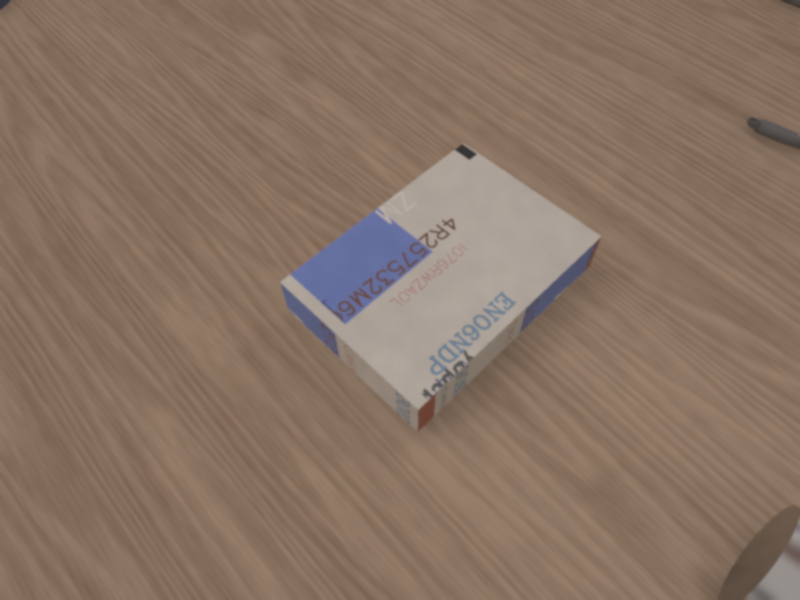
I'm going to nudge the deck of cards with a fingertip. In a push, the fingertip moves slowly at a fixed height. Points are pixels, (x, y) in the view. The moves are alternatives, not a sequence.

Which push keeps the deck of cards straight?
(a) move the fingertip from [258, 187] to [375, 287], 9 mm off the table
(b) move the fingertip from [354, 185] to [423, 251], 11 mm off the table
(b)

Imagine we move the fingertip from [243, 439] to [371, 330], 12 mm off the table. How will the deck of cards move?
It slides along with almost no turn.

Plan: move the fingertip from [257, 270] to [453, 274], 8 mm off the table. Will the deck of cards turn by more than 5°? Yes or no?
Yes

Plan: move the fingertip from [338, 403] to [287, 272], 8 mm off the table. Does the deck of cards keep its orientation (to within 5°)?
No

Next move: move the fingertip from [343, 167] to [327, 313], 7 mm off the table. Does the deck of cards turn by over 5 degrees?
Yes

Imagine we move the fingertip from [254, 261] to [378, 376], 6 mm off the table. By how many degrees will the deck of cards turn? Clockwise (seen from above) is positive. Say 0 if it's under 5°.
-43

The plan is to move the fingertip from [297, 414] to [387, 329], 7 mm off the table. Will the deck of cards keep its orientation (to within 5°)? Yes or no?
Yes
